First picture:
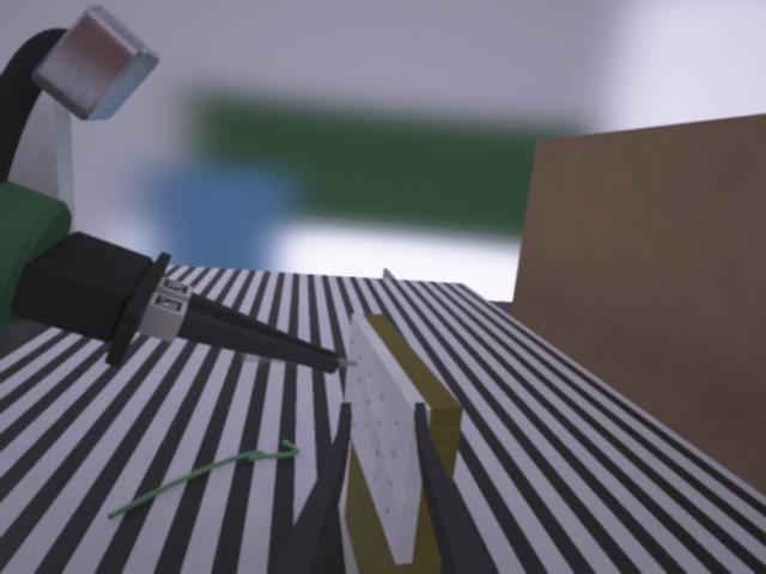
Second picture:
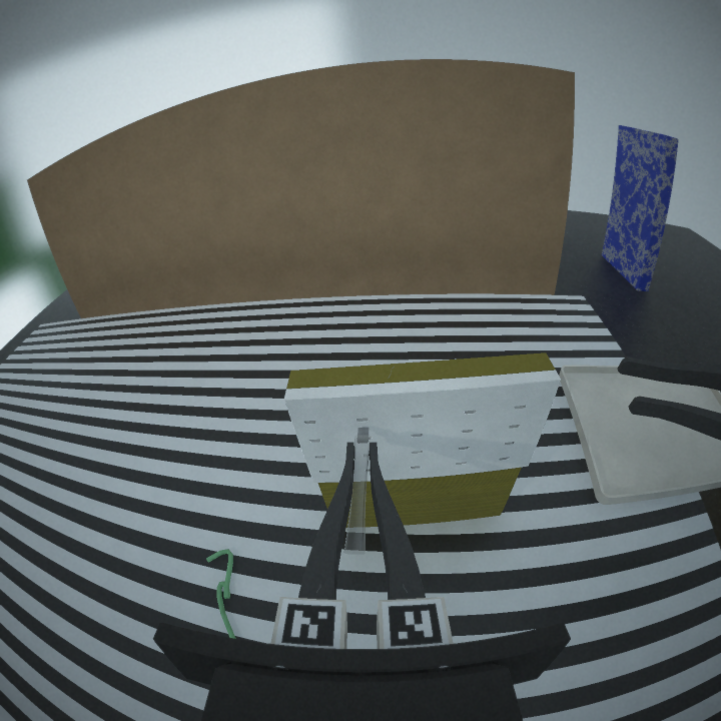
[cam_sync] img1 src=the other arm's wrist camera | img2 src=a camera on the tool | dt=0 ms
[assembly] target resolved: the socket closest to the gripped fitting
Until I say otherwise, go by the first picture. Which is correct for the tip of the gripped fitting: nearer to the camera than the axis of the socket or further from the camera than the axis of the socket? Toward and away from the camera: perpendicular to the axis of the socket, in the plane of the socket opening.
Further
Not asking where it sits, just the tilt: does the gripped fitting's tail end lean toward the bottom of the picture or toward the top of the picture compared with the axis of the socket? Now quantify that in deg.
3.6 degrees up
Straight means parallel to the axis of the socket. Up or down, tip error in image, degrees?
Down 3.6°
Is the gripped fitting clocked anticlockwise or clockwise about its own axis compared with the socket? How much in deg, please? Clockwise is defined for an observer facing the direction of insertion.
Can't tell exactly from this view: somewhere between 15.0 degrees clockwise and 14.0 degrees anticlockwise. A closer look or another angle would help.
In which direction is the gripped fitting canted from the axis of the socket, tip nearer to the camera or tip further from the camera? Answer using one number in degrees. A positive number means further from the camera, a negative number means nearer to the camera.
-1.0
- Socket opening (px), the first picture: [360, 358]
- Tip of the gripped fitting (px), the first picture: [356, 364]
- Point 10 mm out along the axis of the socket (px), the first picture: [343, 358]
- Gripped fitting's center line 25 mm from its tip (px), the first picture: [313, 361]
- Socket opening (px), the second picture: [363, 420]
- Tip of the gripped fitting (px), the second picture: [363, 428]
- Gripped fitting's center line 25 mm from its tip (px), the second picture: [360, 469]
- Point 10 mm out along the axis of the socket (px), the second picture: [362, 436]
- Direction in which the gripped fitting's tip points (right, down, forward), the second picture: [0.06, -0.58, 0.81]
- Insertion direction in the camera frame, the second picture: [0.01, -0.62, 0.78]
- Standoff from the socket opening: 1.9 mm
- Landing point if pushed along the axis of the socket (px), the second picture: [363, 425]
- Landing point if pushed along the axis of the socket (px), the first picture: [359, 364]
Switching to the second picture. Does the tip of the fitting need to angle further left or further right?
Further left
